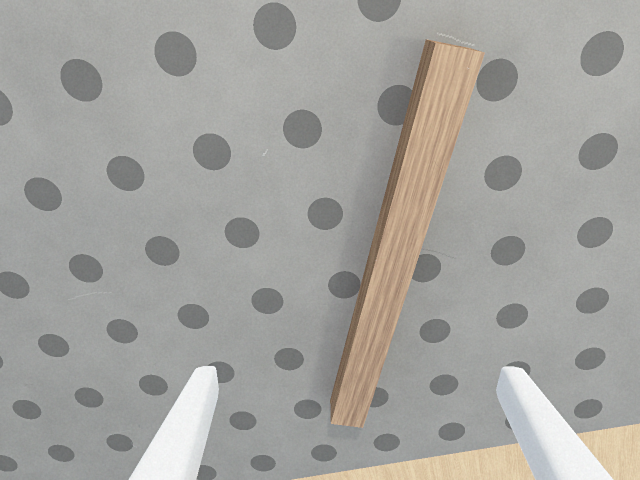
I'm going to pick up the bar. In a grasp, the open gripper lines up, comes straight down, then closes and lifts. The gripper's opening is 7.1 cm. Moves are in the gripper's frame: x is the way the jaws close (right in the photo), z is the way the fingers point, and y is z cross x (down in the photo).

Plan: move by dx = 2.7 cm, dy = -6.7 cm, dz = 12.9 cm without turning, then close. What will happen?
It's held firmly, and lifts cleanly.

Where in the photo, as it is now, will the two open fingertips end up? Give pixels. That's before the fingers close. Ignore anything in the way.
(323, 45) and (487, 45)

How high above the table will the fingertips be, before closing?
0.9 cm

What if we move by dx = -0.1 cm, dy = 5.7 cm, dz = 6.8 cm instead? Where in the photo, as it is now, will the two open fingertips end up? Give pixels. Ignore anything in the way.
(257, 360) and (417, 360)

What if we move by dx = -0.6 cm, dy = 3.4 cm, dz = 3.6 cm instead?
(231, 373) and (429, 374)

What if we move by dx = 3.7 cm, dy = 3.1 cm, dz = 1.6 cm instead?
(354, 414) and (578, 414)

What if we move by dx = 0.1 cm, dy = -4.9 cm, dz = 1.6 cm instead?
(212, 173) and (516, 174)

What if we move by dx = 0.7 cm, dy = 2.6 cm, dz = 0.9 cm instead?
(257, 422) and (496, 422)

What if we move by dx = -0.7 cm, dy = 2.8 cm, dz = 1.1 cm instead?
(211, 419) and (445, 419)

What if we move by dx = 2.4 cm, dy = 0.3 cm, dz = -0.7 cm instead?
(314, 410) and (608, 410)

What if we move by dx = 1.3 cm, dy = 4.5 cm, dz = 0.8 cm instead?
(280, 465) and (505, 465)
